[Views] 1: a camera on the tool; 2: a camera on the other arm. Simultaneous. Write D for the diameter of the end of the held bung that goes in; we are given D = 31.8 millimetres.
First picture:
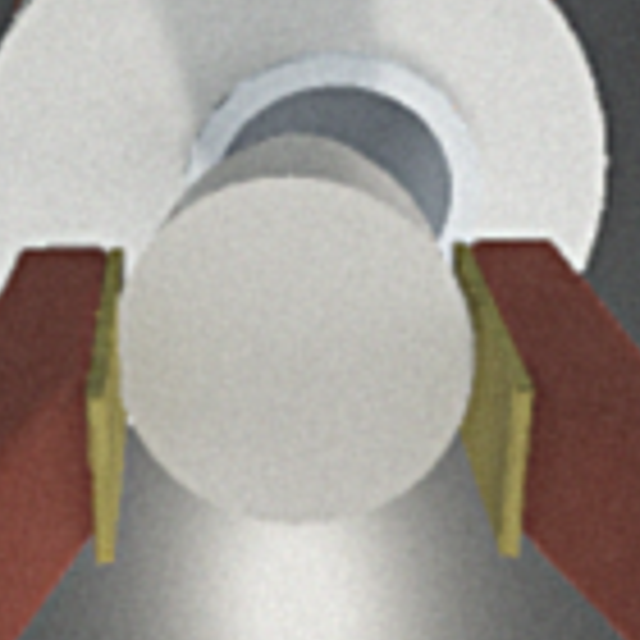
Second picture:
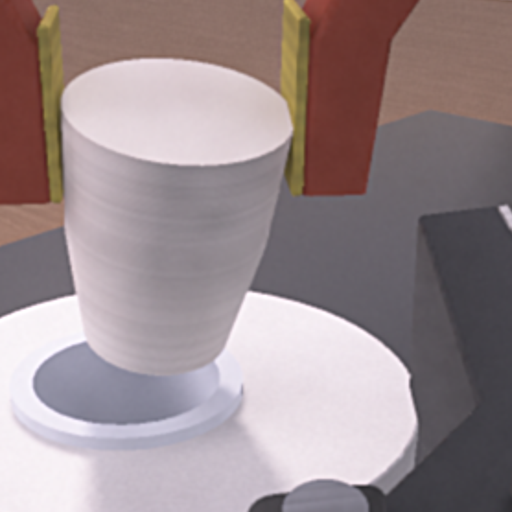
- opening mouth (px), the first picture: (333, 196)
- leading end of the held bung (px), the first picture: (299, 229)
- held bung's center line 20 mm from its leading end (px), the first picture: (295, 281)
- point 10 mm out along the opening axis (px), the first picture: (342, 232)
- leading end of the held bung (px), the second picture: (155, 328)
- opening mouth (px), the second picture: (126, 376)
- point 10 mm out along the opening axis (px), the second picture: (123, 324)
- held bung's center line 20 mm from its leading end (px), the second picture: (166, 227)
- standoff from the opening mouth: 9.1 mm
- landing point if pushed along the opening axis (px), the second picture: (156, 375)
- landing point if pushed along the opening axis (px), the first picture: (293, 197)
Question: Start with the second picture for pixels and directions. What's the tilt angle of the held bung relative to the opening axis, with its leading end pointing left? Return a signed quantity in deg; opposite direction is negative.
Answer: 5.8
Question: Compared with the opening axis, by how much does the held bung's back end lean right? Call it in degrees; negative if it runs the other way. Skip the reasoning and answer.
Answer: 5.8
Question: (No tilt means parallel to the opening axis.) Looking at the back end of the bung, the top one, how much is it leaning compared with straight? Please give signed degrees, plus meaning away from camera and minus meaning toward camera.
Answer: -11.7°
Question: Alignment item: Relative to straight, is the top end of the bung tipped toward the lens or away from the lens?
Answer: The top end is tipped 11.7° toward the lens.
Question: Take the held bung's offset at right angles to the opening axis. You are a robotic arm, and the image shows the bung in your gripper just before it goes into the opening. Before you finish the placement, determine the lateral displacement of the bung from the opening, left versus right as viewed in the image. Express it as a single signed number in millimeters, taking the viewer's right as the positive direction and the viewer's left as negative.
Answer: +5.4 mm
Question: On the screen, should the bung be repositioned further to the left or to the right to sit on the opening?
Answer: It should be repositioned further to the left.
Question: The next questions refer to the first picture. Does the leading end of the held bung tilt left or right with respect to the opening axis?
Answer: right
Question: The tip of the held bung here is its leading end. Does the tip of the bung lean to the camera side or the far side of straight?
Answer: It leans to the far side, by 12.6°.
